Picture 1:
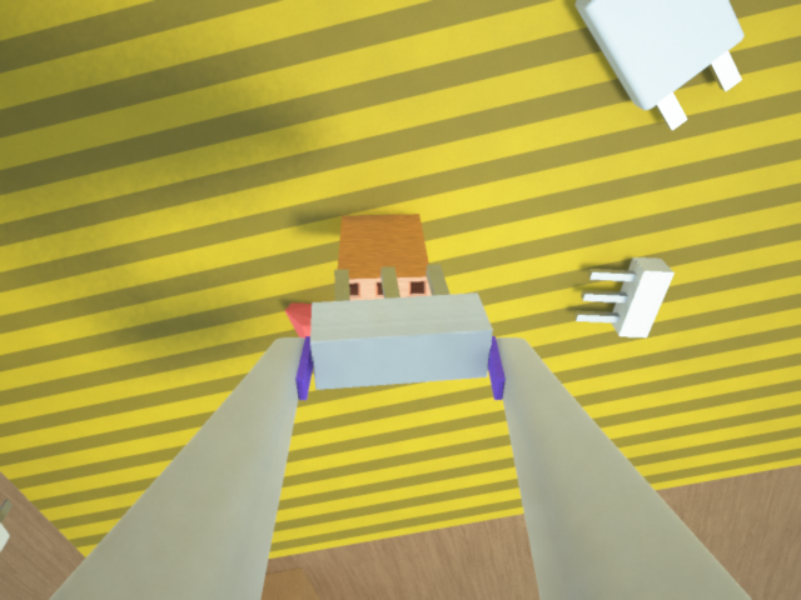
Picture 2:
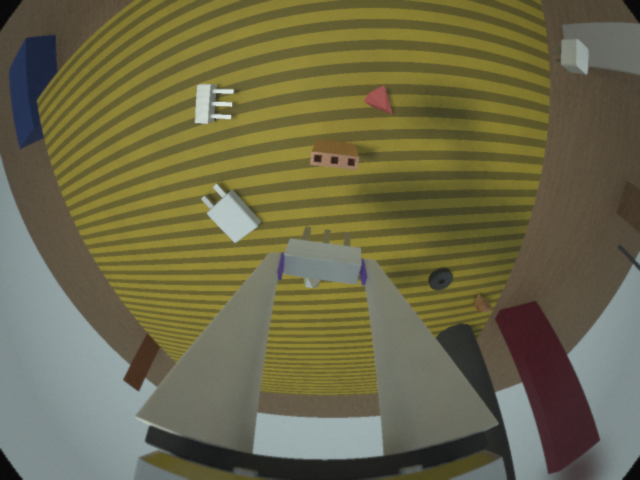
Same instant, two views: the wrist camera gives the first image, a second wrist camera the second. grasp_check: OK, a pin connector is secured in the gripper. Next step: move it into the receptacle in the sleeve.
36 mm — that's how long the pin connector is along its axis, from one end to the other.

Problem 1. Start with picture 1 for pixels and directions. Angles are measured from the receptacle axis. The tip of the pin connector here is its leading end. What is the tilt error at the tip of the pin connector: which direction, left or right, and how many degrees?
Left, 3°
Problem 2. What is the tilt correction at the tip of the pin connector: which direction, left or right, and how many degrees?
Right, 3°
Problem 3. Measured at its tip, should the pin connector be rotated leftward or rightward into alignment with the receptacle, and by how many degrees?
Rightward, 3°
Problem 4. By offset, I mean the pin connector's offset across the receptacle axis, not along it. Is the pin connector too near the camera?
Yes
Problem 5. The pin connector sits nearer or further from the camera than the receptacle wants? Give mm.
Nearer, 33.0 mm.
